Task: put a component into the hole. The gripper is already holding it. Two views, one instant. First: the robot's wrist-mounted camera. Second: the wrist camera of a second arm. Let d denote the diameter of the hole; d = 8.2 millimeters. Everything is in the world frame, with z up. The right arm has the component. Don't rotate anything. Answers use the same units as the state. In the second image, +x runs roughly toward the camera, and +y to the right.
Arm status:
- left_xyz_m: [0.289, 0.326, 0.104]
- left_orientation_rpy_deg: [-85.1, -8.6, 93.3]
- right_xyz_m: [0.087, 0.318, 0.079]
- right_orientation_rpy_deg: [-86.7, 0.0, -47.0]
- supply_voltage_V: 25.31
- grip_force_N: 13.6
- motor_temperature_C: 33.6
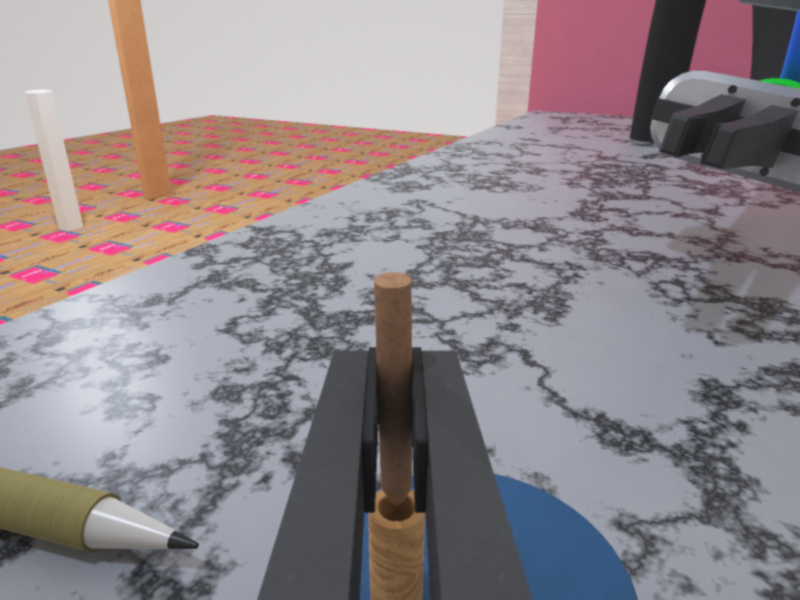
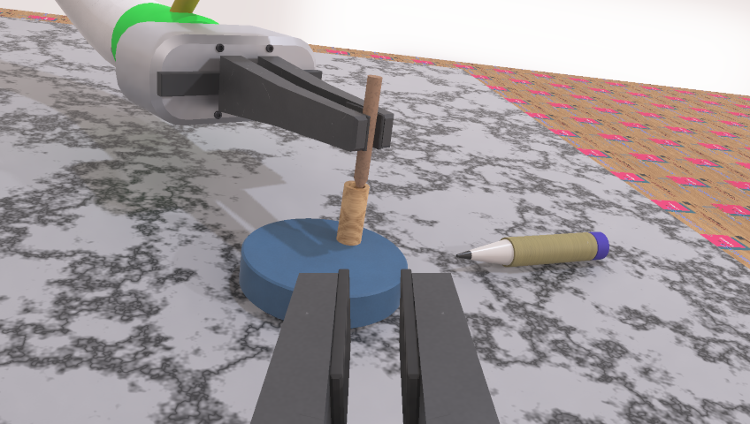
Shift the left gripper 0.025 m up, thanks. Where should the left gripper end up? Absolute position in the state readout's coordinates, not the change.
[0.289, 0.326, 0.129]
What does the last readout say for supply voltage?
25.31 V
